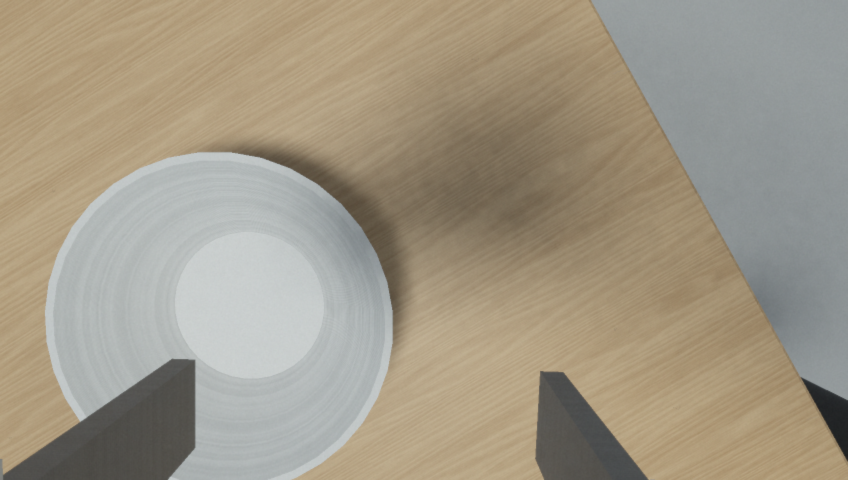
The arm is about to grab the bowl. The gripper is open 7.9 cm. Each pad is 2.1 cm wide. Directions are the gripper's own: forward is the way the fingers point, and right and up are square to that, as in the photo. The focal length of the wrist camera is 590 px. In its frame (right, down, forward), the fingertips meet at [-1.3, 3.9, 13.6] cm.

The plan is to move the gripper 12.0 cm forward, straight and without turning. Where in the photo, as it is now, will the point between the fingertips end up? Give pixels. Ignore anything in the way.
[391, 306]

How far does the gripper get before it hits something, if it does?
All the way

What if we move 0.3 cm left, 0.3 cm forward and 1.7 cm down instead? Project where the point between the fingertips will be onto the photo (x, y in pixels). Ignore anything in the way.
[354, 471]

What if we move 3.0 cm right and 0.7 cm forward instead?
[491, 402]

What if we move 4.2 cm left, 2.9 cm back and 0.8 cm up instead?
[122, 417]

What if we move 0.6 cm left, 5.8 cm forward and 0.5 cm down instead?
[362, 359]

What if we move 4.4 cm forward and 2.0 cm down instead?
[377, 419]

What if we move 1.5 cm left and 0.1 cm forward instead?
[301, 405]

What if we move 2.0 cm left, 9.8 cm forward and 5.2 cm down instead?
[334, 441]

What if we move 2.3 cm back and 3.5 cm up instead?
[362, 273]
